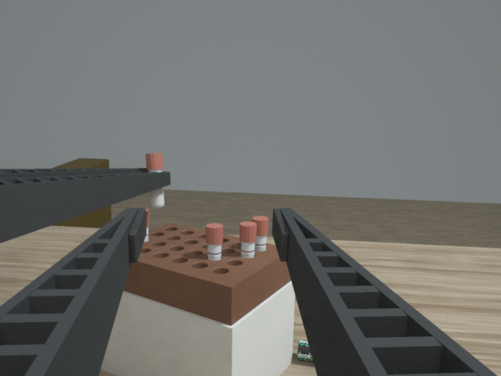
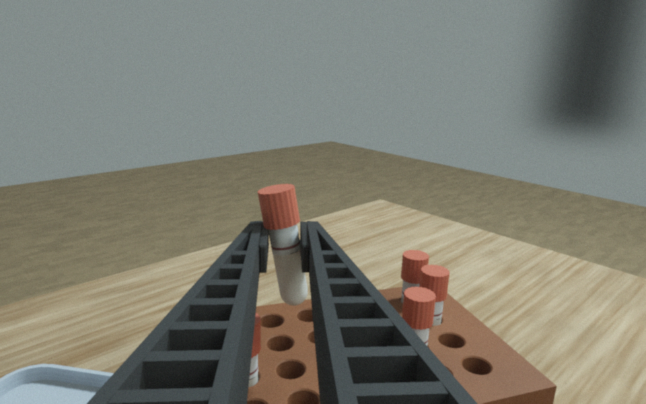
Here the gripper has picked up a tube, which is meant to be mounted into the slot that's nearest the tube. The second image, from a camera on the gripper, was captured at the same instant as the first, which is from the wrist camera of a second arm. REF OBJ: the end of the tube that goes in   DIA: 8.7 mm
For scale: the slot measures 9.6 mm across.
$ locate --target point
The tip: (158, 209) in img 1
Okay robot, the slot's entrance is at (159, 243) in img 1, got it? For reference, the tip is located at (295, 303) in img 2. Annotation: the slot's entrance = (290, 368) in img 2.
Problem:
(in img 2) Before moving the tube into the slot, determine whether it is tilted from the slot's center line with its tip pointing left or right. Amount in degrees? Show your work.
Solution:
Tip at (295, 303)
30 mm back along its center line: (280, 212)
If it were straight, that would be at (297, 212)
The difference has a component of 17.3 px left
At about 3.4 px/mm, that's 17.3 / 3.4 = 5.1 mm
Its upper end leans asin(5.1 / 30) = 10° that way, so its tip points right
So: Right, 10°

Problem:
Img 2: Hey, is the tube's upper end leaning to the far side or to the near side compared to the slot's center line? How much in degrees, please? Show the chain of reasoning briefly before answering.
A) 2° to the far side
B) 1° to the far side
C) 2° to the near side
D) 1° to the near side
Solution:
Tip at (295, 303)
30 mm back along its center line: (280, 212)
If it were straight, that would be at (297, 212)
The difference has a component of 1.4 px to the far side
At about 1.09 px/mm, that's 1.4 / 1.09 = 1.3 mm
Its upper end leans asin(1.3 / 30) = 2° that way, so its tip points to the near side
So: A

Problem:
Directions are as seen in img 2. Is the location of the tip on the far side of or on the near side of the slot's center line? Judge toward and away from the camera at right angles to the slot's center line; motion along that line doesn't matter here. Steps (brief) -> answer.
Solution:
Img 2: tip at (295, 303), slot at (290, 368)
Img 1: tip at (158, 209), slot at (159, 243)
Let g be the gap along the axis, d the offset away from img 2's camera, and s the offset to the right in img 2
s ≈ 1.4 mm
In img 2 it looks 19.1 mm out along the axis: 0.8 g + 0.6 d = 19.1
In img 1 it looks 0.1 mm across the axis (right is positive): 0.84 d + 0.55 s = 0.1
Solving: g = 24.5 mm, d = -0.8 mm
So: Near side

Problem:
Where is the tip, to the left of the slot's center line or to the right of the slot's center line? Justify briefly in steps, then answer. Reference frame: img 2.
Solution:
Tip at (295, 303), slot at (290, 368)
Gap along the axis ≈ 24.6 mm
Pushed straight in, it lands at (295, 370)
Its miss has a component of 4.4 px right
Scale that way ≈ 3.04 px/mm
Offset = 4.4 / 3.04 = 1.4 mm
So: Right
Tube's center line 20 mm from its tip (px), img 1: (155, 179)
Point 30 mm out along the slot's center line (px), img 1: (158, 201)
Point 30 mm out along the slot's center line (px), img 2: (291, 286)
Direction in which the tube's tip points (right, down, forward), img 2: [0.14, 0.95, 0.26]
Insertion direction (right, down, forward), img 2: [-0.03, 0.95, 0.30]
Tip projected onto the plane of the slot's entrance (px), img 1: (159, 244)

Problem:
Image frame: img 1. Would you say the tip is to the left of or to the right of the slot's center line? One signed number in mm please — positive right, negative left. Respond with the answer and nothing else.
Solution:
0.1

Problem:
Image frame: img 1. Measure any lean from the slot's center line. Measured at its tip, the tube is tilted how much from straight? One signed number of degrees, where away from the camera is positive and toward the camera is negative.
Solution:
-9°

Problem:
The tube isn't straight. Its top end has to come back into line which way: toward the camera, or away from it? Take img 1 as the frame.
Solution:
toward

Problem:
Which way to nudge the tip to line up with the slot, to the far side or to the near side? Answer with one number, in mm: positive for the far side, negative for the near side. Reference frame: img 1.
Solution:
1.7
